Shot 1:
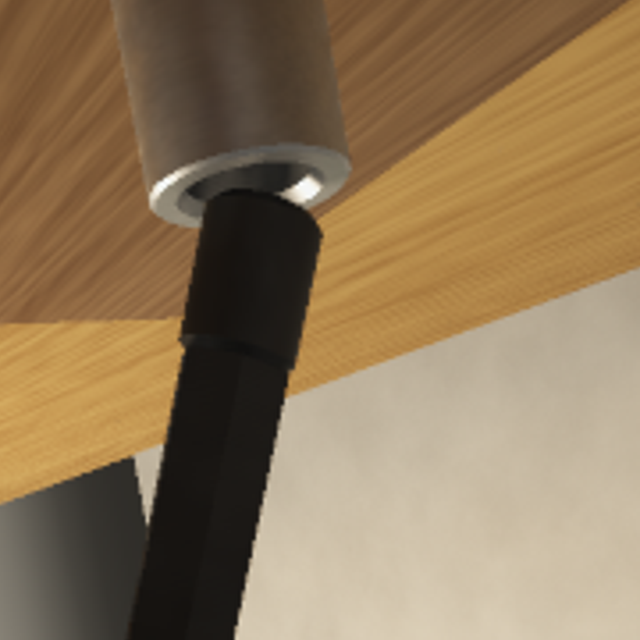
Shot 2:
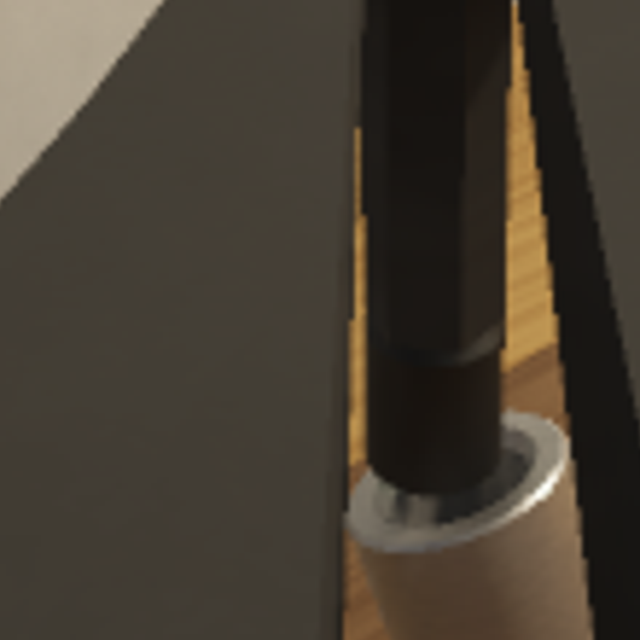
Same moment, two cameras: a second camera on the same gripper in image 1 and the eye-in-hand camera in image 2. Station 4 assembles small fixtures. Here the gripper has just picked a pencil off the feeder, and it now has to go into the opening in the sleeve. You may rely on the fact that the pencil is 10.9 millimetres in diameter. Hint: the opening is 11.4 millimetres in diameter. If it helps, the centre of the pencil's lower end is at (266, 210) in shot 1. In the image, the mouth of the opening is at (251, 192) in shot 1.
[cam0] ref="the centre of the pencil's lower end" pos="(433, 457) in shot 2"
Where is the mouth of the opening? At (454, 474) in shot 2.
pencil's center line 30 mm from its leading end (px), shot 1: (199, 540)
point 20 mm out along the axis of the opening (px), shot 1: (290, 417)
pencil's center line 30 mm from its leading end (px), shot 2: (434, 124)
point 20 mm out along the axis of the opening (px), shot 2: (371, 245)
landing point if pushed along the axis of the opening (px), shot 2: (440, 478)
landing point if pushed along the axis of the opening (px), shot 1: (262, 189)
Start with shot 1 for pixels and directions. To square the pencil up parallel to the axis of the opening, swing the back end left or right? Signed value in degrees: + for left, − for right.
-22
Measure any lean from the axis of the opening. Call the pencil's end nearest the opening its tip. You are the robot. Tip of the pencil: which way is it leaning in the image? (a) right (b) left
a
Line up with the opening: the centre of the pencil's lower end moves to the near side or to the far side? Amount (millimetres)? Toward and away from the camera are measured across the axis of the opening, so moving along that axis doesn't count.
far side, 0.4 mm
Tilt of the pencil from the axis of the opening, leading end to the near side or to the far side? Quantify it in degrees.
far side, 2 deg
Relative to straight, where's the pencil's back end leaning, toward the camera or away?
It's leaning toward the camera.
